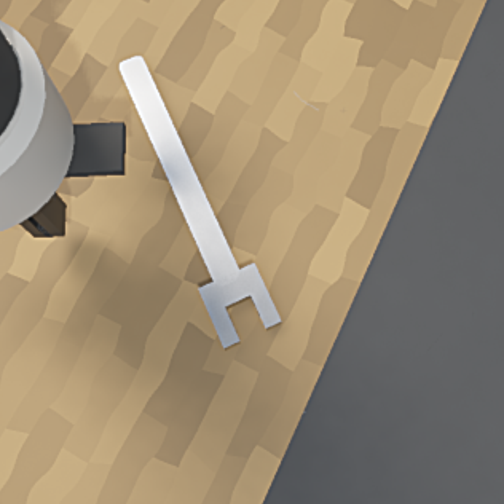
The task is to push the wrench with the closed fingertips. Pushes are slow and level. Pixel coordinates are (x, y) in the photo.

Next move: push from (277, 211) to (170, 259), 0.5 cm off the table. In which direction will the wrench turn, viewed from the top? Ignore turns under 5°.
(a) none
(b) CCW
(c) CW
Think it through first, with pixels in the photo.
In the photo, it goes mostly left.
The center of mass is at (193, 202).
The push's line passes below the center of mass.
Pushing left, below the center of mass, turns it clockwise.
Answer: c
